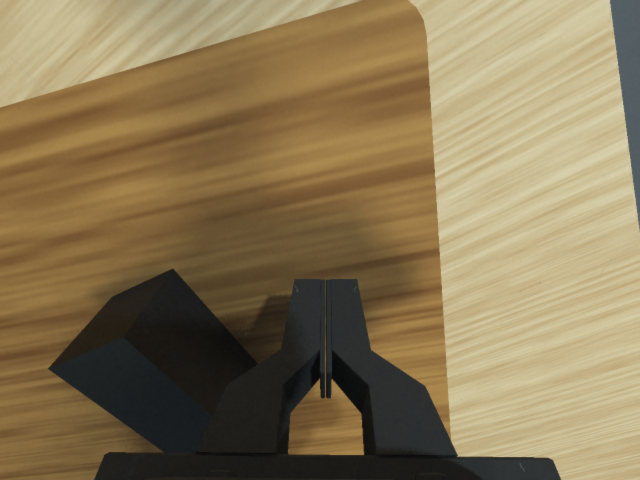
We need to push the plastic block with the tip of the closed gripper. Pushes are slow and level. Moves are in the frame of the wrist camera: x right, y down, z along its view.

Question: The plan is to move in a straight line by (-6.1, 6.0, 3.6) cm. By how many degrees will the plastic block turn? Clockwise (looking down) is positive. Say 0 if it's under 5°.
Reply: 54
